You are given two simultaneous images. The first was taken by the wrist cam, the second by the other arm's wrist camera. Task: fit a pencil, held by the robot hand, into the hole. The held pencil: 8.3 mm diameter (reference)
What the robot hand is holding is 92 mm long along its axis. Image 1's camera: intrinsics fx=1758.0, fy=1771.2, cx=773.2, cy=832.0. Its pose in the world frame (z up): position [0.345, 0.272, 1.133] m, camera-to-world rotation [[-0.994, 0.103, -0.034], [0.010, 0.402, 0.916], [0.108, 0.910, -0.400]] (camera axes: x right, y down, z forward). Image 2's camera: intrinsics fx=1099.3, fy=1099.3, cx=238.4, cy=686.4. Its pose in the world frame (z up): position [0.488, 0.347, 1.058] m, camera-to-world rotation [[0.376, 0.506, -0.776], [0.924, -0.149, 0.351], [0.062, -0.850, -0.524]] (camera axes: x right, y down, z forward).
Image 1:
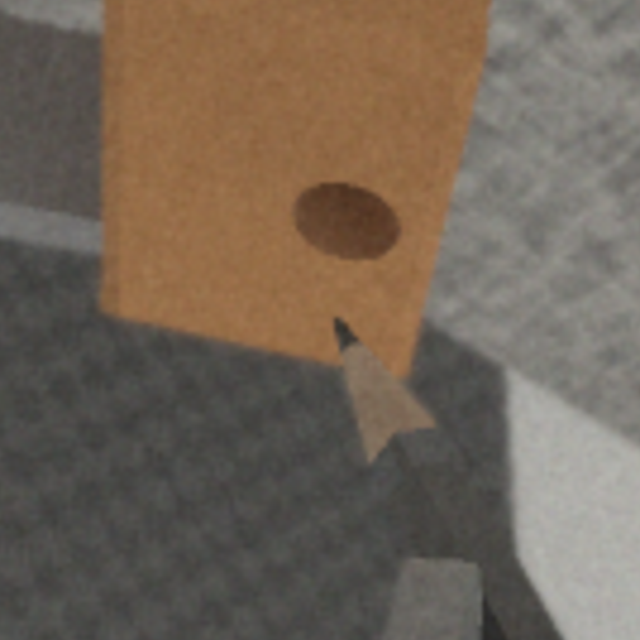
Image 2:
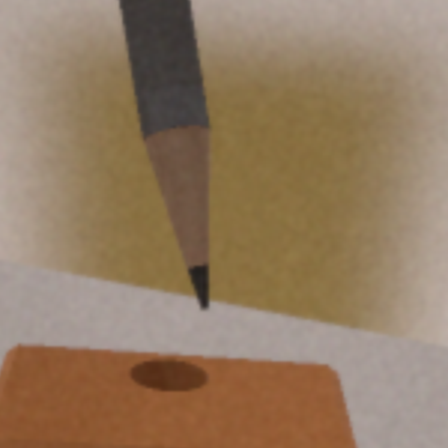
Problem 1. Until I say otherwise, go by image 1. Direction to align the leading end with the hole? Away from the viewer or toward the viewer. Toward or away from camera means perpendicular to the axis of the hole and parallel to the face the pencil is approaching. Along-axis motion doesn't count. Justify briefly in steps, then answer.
Image 1: leading end at x=337, y=321, hole at x=346, y=222
Image 2: leading end at x=205, y=309, hole at x=169, y=375
Let g be the gap along the axis, d the offset away from image 1's camera, and s the offset to the right in image 1
s ≈ 0.3 mm
In image 1 it looks 8.0 mm out along the axis: 0.73 g + 0.68 d = 8.0
In image 2 it looks 3.6 mm across the axis (right is positive): 1.0 d - 0.02 s = 3.6
Solving: g = 7.6 mm, d = 3.6 mm
=> Toward
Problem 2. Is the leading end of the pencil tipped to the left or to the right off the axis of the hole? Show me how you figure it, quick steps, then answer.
Leading end at x=337, y=321
30 mm back along its center line: x=473, y=572
If it were straight, that would be at x=295, y=625
The difference has a component of 167.1 px to the right
At about 13.22 px/mm, that's 167.1 / 13.22 = 12.6 mm
Its tail end leans asin(12.6 / 30) = 25° that way, so its leading end points to the left
=> Left
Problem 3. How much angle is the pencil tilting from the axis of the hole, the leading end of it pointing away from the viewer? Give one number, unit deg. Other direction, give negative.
13
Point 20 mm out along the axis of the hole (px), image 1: x=320, y=413
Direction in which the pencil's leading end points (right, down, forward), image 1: [-0.46, -0.77, 0.44]
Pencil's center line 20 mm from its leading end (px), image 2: x=172, y=112
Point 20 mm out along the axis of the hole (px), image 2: x=177, y=187
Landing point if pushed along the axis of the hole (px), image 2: x=201, y=375
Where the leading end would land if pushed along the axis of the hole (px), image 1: x=346, y=253
